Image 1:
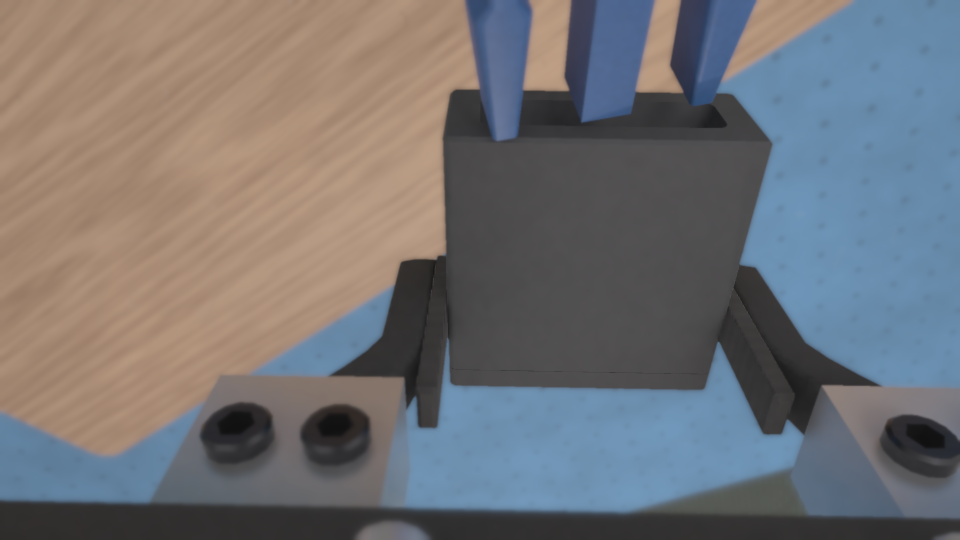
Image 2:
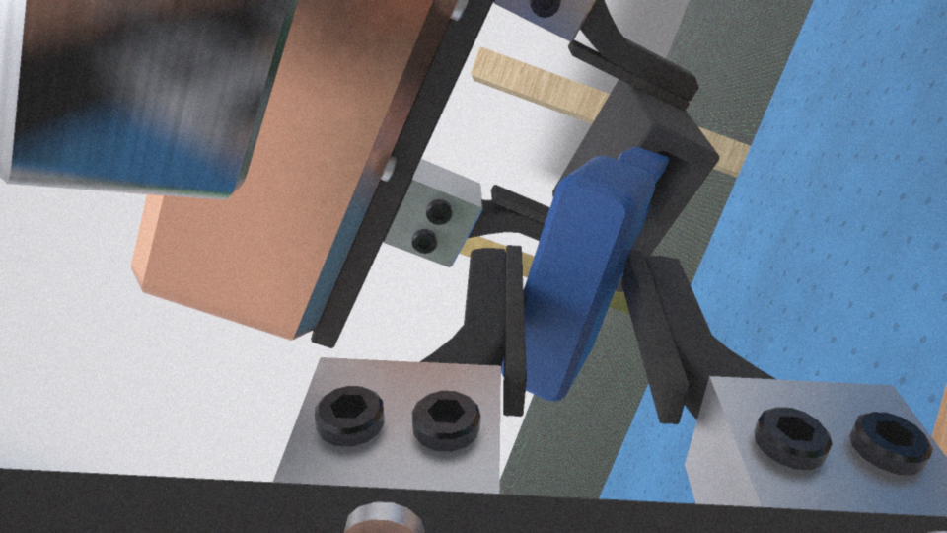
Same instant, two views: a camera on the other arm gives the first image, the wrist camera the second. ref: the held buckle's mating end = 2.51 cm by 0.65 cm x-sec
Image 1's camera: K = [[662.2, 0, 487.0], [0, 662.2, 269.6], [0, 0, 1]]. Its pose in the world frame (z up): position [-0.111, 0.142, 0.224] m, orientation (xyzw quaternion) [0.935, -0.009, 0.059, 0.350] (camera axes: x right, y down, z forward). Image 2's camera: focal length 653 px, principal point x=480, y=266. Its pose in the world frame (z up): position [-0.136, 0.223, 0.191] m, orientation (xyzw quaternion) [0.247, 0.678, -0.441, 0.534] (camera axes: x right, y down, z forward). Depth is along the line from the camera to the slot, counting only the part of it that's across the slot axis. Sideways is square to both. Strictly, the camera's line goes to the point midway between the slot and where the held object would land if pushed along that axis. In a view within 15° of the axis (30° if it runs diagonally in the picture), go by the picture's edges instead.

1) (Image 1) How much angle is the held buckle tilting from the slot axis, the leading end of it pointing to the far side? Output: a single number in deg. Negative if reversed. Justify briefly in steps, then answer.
If it were straight, the held buckle would be seen about 70° from end-on
It's seen about 46° from end-on
Its rear end leans 70 - 46 = 24° to the near side, so its leading end points to the far side
Answer: 24
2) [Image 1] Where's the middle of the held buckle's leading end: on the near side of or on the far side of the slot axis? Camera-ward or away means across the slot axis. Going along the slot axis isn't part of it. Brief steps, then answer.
Image 1: leading end at x=596, y=98, slot at x=600, y=113
Image 2: leading end at x=629, y=210, slot at x=637, y=215
Let g be the gap along the axis, d the offset away from image 1's camera, and s the offset to the right in image 1
s ≈ -0.6 mm
In image 1 it looks 1.4 mm out along the axis: 0.93 g + 0.36 d = 1.4
In image 2 it looks -1.2 mm out along the axis: 0.49 g + 0.75 d + 0.45 s = -1.2
Solving: g = 2.7 mm, d = -3.0 mm
Answer: Near side
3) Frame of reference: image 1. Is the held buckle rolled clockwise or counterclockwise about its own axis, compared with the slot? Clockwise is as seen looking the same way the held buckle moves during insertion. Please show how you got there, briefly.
Across its leading end, its midline runs from x=486, y=117 to x=702, y=80
Matched to the slot, that would run from x=484, y=100 to x=708, y=97
So it's rolled about 12° counterclockwise
Answer: Counterclockwise
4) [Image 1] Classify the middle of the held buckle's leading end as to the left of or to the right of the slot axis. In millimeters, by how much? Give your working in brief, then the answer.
Leading end at x=596, y=98, slot at x=600, y=113
Gap along the axis ≈ 2.6 mm
Pushed straight in, it lands at x=593, y=123
Its miss has a component of 5.5 px left
Scale that way ≈ 9.6 px/mm
Offset = 5.5 / 9.6 = 0.6 mm
Answer: Left, 0.6 mm
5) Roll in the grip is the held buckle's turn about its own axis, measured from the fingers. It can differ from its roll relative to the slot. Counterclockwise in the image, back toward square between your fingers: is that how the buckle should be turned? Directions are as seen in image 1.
Yes
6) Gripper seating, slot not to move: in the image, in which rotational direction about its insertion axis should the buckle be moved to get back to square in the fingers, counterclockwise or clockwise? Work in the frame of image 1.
Counterclockwise
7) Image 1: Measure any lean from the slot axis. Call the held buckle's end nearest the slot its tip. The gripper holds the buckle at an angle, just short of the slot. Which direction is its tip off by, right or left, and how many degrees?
Left, 2 degrees
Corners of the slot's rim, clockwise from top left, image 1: x=480, y=99, x=712, y=102, x=730, y=128, x=478, y=124
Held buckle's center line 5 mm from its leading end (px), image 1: x=601, y=59
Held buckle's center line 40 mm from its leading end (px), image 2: x=573, y=281
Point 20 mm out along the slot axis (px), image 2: x=658, y=271
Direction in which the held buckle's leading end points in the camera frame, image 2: [0.38, -0.30, 0.88]
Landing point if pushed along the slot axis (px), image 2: x=627, y=204
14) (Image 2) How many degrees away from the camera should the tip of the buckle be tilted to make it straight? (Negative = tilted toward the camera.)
-20°
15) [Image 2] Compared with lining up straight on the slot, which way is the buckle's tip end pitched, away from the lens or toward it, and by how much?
Away from the lens, 20°
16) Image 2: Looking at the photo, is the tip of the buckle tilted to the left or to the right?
To the right.
